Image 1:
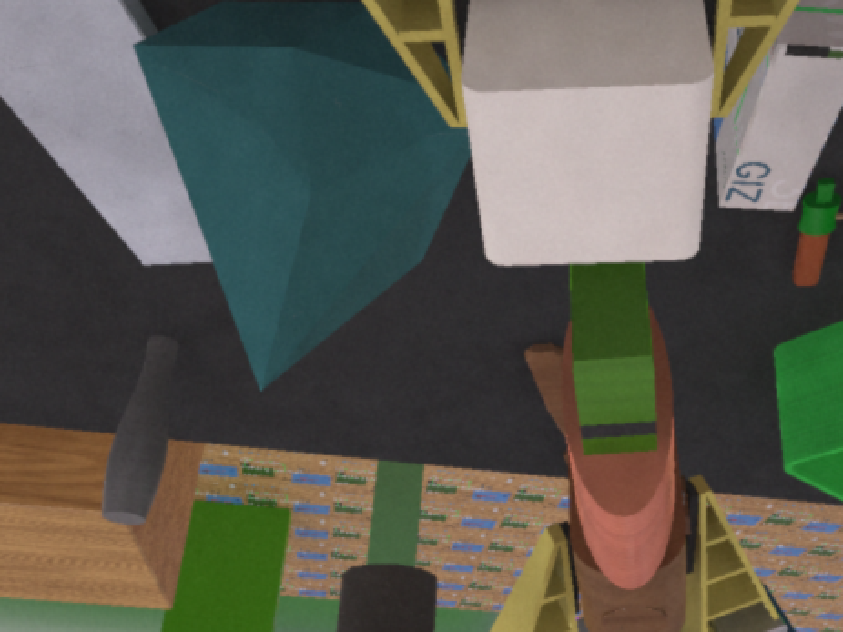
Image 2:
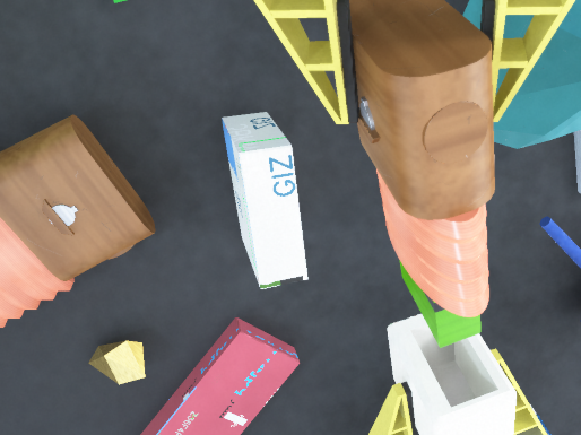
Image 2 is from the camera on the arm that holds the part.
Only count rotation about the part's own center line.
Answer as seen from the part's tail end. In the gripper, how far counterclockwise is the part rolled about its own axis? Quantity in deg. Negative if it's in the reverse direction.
21

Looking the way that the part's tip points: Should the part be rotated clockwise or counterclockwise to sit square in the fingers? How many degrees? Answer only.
Clockwise, 21°

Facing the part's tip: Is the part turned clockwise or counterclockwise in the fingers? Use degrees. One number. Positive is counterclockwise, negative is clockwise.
-21
